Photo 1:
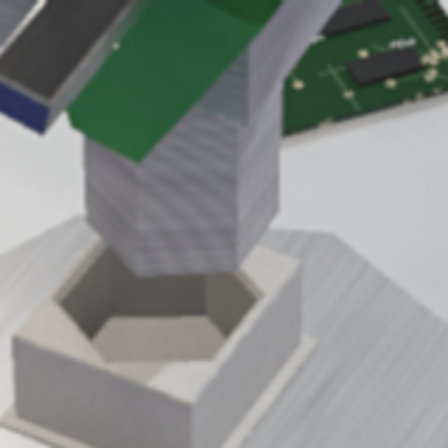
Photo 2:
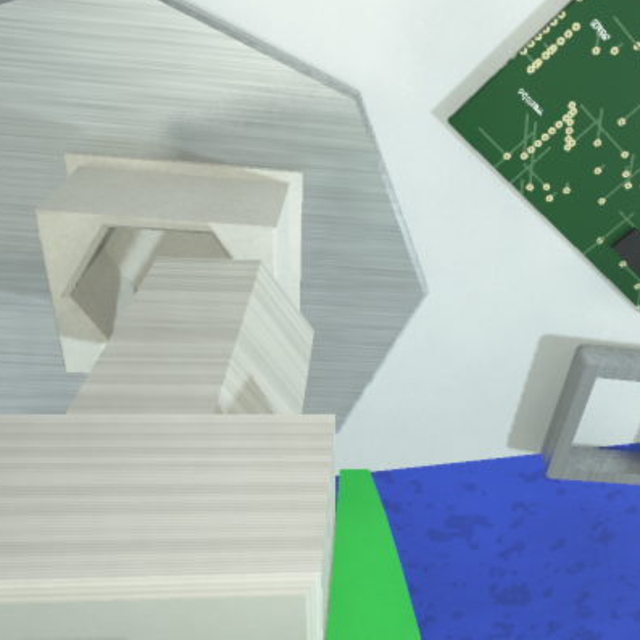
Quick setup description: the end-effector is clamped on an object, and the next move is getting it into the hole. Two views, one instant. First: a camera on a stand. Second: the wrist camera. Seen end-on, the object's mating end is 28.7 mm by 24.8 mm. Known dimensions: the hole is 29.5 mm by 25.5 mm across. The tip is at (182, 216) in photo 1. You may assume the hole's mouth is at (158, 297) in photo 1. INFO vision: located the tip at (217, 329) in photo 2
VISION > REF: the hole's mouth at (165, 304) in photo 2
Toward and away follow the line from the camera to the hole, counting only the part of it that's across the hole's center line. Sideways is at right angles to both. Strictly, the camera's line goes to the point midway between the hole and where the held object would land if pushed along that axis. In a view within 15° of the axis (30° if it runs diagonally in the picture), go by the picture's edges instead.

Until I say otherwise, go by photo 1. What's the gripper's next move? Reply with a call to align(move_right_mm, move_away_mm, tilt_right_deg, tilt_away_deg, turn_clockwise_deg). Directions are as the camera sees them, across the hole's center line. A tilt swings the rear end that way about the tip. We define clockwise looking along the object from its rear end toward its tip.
align(-3.6, -9.0, 0, 0, 3)
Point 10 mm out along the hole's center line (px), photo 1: (157, 246)
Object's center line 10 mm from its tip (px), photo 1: (181, 164)
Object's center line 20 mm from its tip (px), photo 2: (183, 424)
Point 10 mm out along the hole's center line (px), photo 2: (146, 342)
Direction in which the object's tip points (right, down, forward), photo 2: [-0.09, -0.50, 0.86]
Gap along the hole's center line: 8 mm
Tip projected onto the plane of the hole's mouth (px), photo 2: (227, 301)
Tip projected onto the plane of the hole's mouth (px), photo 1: (182, 255)
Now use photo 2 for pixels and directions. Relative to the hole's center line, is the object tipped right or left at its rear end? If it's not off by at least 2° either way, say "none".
none
